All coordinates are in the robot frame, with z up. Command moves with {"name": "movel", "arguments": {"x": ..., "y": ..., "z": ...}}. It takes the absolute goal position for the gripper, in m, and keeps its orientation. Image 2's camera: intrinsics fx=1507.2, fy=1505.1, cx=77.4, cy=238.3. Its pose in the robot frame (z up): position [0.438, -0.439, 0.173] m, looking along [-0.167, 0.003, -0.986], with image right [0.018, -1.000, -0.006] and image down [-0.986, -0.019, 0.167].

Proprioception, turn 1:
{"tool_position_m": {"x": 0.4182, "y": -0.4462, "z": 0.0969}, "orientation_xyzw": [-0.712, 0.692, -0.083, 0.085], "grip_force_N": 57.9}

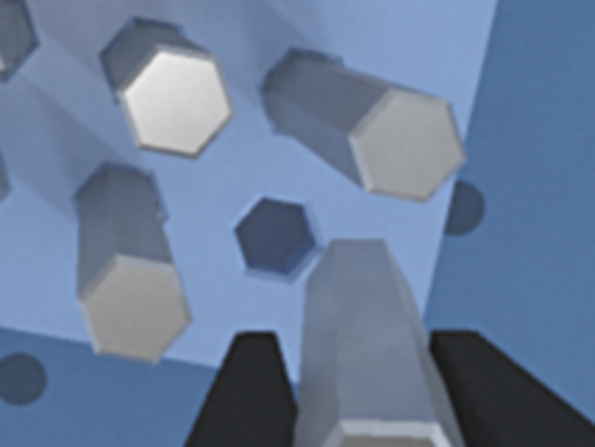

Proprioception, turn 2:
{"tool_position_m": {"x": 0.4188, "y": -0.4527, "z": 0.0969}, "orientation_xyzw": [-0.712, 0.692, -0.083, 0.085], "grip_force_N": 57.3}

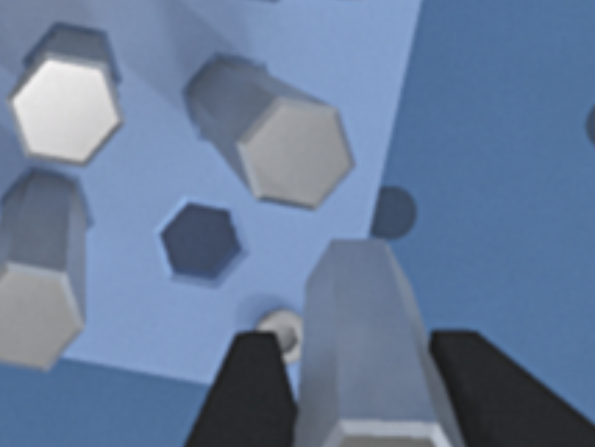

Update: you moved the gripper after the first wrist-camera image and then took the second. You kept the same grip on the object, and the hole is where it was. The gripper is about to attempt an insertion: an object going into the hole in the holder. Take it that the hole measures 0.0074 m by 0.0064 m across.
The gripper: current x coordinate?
0.4188 m
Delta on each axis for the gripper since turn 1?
{"x": 0.0006, "y": -0.0065, "z": 0.0000}
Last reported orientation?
[-0.712, 0.692, -0.083, 0.085]
